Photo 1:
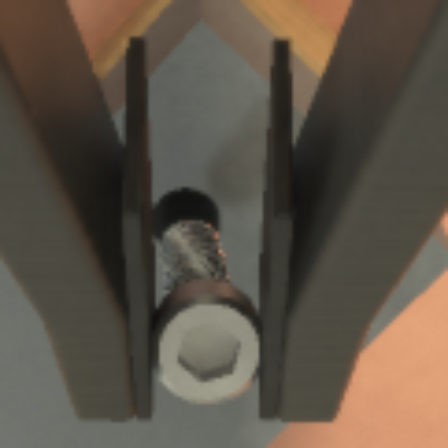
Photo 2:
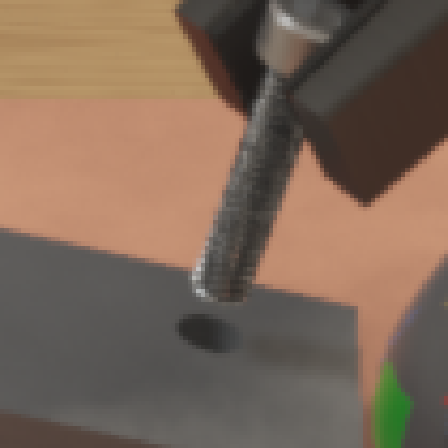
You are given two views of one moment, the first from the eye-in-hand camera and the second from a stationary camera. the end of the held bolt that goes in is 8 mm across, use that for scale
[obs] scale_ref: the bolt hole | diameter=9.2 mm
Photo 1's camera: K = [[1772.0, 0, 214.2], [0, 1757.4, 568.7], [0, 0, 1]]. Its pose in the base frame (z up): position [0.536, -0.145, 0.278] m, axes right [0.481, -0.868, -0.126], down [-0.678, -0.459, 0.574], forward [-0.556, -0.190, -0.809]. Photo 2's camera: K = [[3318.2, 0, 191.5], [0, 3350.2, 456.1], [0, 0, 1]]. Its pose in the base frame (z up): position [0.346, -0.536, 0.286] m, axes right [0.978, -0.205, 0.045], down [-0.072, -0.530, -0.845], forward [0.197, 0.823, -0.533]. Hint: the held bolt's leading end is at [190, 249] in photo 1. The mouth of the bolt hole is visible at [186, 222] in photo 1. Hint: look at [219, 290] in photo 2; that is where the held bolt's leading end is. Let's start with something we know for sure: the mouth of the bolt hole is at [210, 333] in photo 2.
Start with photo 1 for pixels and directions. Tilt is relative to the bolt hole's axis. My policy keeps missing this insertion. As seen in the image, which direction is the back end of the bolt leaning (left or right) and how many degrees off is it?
Right, 3 degrees
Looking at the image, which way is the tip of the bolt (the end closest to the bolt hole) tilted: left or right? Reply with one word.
left
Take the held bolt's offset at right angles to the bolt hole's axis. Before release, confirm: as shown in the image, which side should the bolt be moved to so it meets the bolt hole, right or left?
Left
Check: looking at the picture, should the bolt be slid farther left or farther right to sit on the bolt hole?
Farther left
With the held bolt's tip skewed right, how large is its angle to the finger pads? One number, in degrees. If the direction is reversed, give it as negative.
-3
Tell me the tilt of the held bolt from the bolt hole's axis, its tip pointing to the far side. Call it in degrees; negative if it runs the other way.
2
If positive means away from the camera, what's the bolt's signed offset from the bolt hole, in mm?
+1.4 mm
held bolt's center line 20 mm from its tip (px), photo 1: [198, 293]
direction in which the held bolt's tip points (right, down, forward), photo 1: [-0.06, -0.43, 0.90]
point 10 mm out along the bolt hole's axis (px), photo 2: [228, 269]
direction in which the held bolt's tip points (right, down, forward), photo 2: [-0.29, 0.79, 0.53]
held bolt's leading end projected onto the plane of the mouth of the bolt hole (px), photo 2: [206, 338]
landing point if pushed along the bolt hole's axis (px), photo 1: [191, 232]
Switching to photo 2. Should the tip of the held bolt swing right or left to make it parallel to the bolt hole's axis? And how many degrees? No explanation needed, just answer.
4 degrees right
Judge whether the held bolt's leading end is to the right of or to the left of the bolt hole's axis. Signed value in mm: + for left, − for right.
0.4
